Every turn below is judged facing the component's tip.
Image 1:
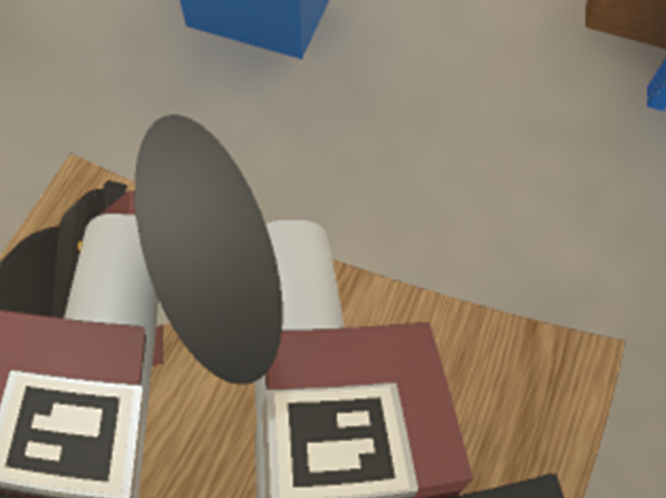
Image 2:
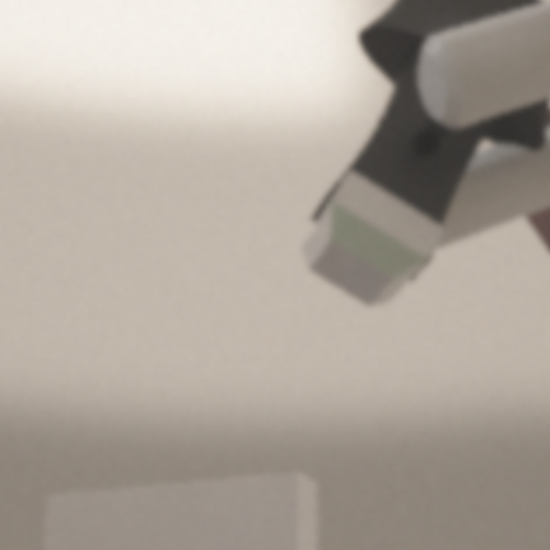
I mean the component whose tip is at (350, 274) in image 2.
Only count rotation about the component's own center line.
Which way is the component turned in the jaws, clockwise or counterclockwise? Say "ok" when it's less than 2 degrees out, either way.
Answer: clockwise

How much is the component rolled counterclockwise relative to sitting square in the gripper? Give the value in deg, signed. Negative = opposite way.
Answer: -19.5
